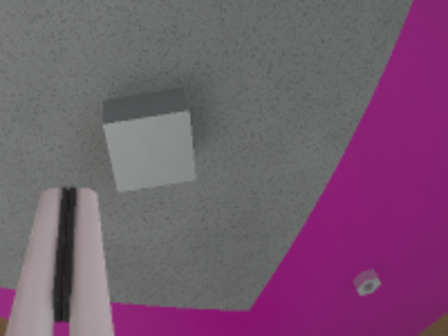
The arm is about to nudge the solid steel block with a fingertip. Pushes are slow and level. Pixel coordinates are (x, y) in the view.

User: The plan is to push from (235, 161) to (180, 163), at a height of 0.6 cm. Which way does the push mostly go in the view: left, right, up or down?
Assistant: left

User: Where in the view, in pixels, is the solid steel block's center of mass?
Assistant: (149, 140)

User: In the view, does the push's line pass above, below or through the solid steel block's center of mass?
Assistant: Below it

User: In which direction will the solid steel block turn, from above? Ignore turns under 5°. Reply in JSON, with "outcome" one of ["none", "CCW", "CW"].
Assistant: {"outcome": "CW"}
